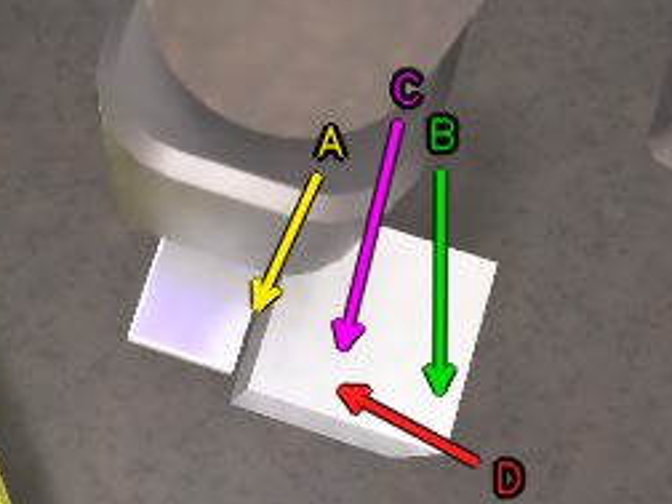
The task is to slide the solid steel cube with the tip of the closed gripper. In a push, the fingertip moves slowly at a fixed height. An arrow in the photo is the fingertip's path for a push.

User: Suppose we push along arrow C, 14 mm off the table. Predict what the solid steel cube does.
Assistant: It slides along with almost no turn.
